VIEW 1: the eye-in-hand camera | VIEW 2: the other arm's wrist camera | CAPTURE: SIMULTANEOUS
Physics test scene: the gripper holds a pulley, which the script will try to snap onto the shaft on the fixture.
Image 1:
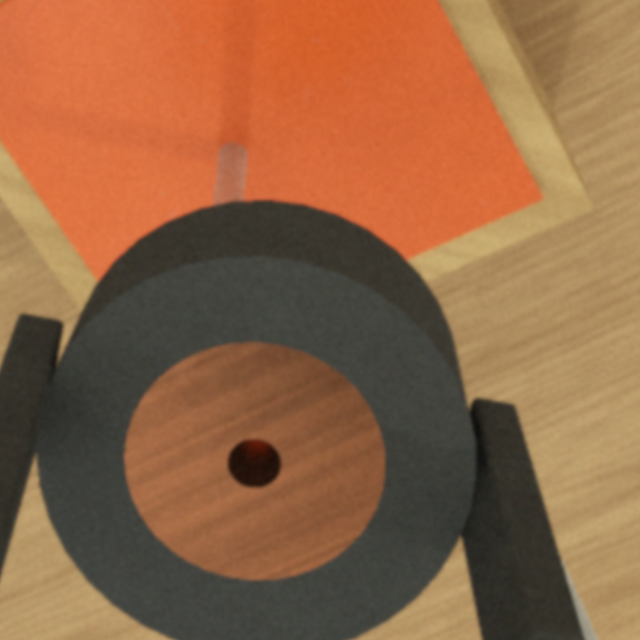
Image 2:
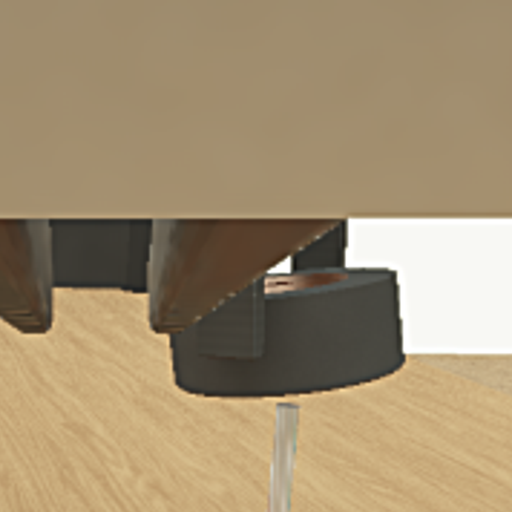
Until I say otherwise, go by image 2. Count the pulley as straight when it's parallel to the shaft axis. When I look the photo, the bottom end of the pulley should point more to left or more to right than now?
left
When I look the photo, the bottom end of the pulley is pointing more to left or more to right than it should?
right
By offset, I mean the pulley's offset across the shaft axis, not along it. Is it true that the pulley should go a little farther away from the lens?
No
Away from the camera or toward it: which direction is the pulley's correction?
Toward the camera.
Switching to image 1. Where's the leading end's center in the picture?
(263, 383)
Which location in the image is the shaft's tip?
(212, 364)
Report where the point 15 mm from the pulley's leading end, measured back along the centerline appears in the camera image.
(257, 439)
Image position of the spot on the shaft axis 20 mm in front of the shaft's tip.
(202, 462)
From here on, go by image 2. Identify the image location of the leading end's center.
(288, 372)
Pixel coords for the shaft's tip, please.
(288, 405)
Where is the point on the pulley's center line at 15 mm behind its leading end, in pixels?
(281, 308)
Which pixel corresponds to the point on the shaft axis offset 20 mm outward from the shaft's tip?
(296, 317)
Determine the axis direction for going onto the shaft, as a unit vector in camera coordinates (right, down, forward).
[-0.06, 0.98, 0.19]
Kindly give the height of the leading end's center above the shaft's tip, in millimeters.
6.0
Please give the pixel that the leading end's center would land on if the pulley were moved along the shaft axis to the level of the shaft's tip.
(285, 398)
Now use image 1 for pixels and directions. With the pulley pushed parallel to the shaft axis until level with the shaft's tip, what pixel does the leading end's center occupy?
(264, 355)
